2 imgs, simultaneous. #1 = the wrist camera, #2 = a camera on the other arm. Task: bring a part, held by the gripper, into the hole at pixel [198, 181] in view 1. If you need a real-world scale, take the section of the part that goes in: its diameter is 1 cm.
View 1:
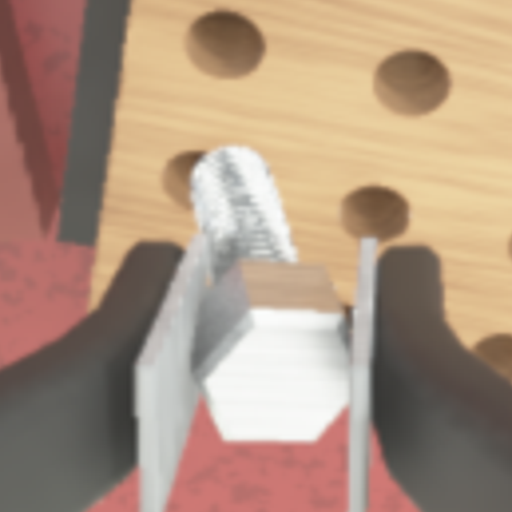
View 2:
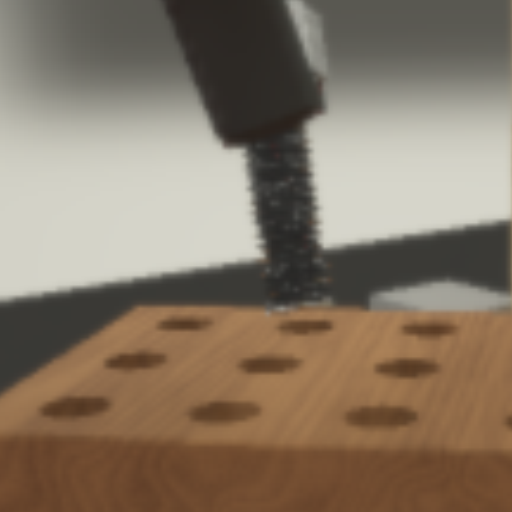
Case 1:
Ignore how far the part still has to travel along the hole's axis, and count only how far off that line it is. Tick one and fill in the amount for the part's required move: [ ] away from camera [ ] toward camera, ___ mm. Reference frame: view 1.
Away from camera, 11.7 mm
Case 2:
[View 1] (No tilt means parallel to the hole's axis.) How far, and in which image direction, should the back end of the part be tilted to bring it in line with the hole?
12° to the left
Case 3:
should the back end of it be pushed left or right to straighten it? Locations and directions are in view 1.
left
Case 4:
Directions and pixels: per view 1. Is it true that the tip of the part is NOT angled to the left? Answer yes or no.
no
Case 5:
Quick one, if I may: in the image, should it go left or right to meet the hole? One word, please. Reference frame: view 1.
left
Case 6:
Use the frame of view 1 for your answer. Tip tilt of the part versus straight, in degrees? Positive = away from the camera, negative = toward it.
+10°
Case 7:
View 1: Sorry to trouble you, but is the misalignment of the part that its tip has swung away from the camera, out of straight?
Yes
